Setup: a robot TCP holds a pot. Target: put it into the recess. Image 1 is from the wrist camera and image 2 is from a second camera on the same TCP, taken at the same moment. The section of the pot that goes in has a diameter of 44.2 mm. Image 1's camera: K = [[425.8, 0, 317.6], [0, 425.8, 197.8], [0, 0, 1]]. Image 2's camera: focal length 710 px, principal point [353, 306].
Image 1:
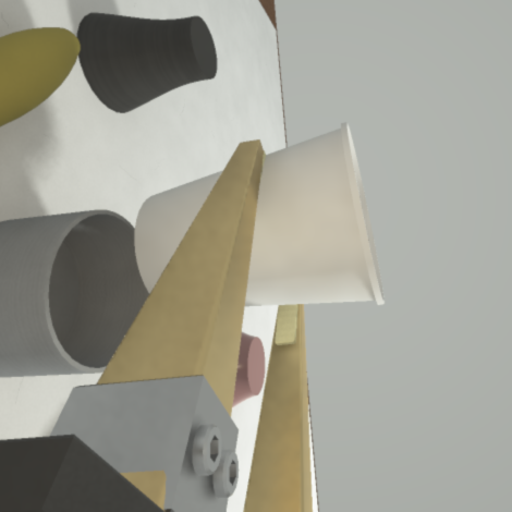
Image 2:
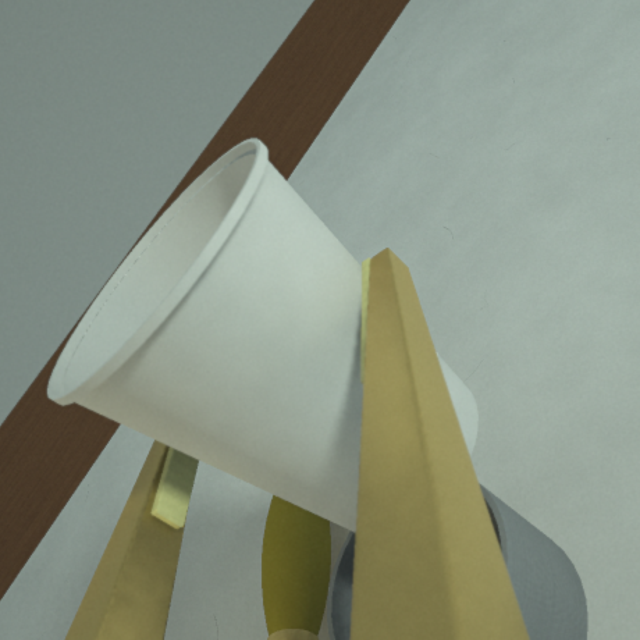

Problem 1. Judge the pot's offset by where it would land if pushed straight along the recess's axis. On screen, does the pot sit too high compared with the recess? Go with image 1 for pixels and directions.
Yes

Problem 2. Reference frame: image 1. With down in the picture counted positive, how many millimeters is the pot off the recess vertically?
-11.0 mm

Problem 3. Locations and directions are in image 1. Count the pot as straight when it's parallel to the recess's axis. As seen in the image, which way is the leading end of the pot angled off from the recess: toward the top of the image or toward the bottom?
bottom

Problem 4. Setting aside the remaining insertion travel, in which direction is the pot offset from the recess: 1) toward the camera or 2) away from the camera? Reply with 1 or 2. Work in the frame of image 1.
2

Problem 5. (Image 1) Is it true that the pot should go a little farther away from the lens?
No
